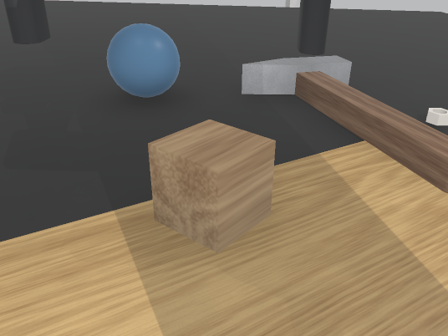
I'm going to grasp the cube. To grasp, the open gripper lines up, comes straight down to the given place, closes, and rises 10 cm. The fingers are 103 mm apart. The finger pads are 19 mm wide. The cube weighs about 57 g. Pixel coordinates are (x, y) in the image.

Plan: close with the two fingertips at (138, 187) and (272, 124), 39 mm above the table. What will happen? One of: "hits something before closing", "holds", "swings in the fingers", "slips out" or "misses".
holds
